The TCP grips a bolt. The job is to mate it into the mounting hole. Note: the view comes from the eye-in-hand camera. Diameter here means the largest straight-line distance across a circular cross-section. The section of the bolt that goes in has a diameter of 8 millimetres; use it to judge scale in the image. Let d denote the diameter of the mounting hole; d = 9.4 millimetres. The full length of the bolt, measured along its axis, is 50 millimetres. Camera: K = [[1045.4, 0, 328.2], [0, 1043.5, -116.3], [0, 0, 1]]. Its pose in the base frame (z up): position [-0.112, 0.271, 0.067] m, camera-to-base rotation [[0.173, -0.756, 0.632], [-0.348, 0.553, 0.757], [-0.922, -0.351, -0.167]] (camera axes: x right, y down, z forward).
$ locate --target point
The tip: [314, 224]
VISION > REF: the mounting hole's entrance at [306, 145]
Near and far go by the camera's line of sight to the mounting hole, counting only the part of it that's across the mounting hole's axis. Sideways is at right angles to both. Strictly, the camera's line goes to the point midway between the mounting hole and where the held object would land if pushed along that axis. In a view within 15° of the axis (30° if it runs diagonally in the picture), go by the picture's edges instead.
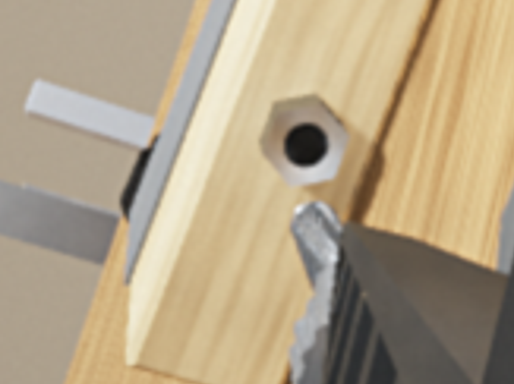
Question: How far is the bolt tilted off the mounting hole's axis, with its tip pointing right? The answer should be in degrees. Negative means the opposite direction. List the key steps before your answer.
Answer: Tip at [314, 224]
10 mm back along its center line: [324, 247]
If it were straight, that would be at [323, 249]
The difference has a component of 1.5 px right
At about 6.65 px/mm, that's 1.5 / 6.65 = 0.2 mm
Its tail end leans asin(0.2 / 10) = 1° that way, so its tip points left
=> -1
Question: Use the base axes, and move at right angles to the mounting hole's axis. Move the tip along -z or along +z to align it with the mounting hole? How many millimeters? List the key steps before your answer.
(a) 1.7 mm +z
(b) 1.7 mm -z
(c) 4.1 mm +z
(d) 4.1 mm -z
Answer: Move right ≈ 3.7 mm, along [0.51, -0.43, -0.75]
Move farther from the camera ≈ 2.0 mm, along [-0.57, 0.48, -0.66]
z: 3.7 × -0.75 + 2.0 × -0.66 = -4.1 mm
=> d
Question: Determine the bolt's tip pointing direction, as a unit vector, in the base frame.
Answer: [0.62, 0.79, 0.00]
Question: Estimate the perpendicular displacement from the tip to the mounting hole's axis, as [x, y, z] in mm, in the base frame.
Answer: [0.7, -0.6, -4.1]
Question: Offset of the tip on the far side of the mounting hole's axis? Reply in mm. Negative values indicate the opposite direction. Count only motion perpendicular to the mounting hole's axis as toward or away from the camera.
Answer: -2.0
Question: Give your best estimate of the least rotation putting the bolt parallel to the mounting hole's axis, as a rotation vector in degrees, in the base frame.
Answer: [0, 0, -2]
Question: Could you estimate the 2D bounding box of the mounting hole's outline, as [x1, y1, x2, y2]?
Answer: [283, 122, 329, 168]
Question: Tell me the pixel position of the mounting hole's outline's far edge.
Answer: [314, 166]
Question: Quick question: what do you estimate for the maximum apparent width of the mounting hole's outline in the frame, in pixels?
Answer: 47 px
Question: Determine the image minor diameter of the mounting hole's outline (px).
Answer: 44 px
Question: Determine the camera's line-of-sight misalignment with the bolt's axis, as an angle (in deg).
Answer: 22°
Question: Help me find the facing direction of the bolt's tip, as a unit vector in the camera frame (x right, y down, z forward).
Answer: [-0.16, -0.03, 0.99]
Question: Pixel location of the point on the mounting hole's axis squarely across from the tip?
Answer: [339, 226]
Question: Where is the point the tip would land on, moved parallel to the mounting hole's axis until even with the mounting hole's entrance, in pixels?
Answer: [285, 143]
